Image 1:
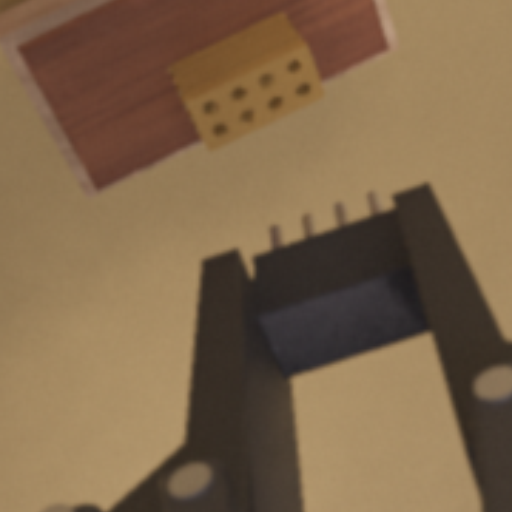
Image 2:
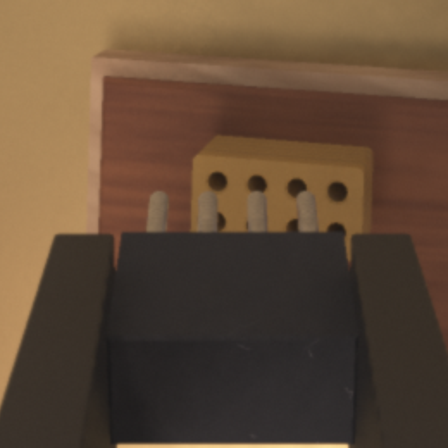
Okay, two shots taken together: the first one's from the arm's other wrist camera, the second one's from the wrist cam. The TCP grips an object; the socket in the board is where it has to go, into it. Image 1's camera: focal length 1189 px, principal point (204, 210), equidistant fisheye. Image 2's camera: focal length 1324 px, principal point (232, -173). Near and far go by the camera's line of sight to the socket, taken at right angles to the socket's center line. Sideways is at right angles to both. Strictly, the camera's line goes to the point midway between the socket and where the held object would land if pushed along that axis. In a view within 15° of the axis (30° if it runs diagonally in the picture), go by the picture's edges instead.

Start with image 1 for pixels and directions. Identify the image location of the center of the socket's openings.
(257, 99)

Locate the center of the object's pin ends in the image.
(329, 227)

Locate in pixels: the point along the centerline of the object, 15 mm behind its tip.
(339, 279)

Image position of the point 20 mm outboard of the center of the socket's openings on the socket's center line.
(301, 170)

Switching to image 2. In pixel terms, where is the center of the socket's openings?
(275, 207)

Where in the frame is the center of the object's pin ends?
(232, 221)

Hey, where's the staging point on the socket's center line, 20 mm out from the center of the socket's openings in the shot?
(244, 257)

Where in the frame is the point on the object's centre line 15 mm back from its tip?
(232, 311)

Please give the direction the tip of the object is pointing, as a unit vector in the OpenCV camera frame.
[0.00, -0.28, 0.96]

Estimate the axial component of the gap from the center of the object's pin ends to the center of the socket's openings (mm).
27.4

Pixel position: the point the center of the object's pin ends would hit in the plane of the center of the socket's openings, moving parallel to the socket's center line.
(278, 158)

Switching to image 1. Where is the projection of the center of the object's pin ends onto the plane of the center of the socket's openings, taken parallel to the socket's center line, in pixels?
(268, 126)

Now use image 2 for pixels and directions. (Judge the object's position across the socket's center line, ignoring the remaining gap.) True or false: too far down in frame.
False

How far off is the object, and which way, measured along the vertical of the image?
6.1 mm toward the top

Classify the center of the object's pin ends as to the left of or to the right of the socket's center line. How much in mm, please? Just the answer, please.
0.3 mm right

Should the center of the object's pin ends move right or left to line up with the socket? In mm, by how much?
0.3 mm left

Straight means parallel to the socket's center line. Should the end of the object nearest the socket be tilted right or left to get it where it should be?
right

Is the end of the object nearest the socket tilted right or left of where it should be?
left

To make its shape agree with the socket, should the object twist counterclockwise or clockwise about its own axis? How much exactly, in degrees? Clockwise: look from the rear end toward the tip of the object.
0°

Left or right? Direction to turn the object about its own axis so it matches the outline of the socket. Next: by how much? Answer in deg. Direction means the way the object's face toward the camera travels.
0°

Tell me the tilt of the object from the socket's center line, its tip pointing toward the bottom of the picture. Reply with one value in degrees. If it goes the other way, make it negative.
-16

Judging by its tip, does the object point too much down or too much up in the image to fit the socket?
up

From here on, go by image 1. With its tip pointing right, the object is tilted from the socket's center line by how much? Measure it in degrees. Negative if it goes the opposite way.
10

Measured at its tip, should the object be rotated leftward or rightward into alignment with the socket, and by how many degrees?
Leftward, 10°
